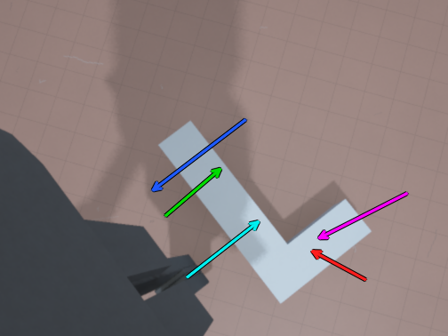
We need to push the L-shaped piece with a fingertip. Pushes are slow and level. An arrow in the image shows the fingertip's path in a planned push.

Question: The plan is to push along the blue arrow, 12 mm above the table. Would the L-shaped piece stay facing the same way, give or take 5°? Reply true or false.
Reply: false
